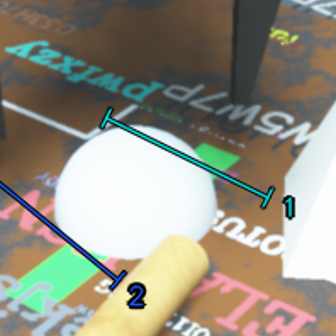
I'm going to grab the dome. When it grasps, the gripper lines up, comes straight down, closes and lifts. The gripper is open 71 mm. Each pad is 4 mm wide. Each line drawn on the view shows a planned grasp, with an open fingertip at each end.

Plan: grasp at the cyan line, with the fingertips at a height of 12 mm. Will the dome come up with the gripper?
No.
